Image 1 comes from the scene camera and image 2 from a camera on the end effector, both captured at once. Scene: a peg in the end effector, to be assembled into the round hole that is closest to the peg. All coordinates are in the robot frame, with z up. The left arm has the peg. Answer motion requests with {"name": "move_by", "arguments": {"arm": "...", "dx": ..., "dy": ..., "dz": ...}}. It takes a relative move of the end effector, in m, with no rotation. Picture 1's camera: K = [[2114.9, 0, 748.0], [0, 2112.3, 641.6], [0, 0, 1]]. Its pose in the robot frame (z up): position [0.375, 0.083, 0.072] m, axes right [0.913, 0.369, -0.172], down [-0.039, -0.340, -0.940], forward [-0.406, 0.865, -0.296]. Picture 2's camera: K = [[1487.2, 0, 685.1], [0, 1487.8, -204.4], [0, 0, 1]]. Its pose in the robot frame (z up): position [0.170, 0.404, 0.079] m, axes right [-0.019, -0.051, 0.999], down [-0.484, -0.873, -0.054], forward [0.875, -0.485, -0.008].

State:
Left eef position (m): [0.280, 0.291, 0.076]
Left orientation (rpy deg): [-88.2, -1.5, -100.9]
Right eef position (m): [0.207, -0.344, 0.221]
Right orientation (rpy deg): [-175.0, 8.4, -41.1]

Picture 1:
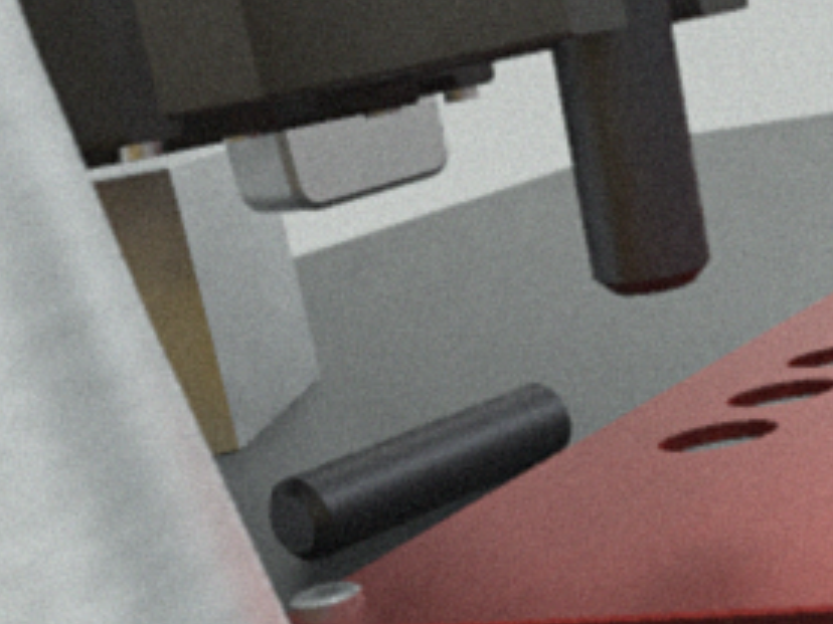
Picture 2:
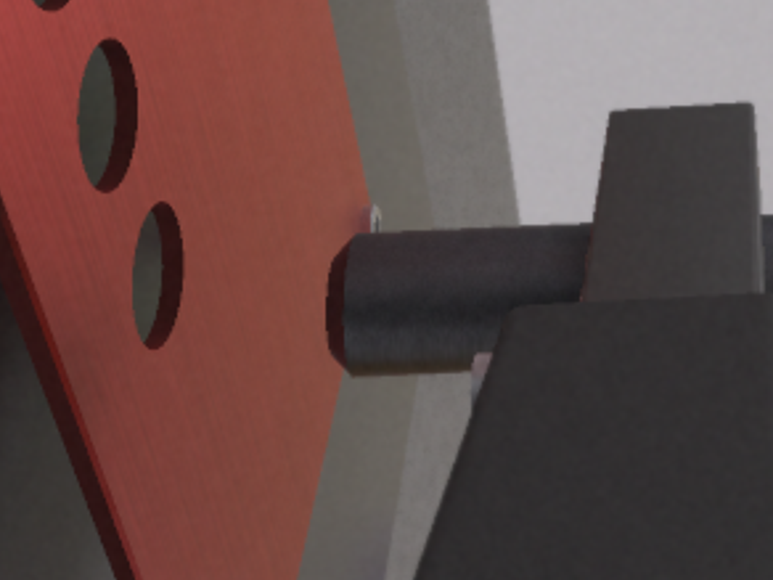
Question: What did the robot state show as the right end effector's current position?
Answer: [0.207, -0.344, 0.221]
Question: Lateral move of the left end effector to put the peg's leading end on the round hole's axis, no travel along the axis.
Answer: {"name": "move_by", "arguments": {"arm": "left", "dx": 0.004, "dy": 0.001, "dz": 0.000}}
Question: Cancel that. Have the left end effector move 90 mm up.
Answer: {"name": "move_by", "arguments": {"arm": "left", "dx": 0.000, "dy": 0.000, "dz": 0.090}}
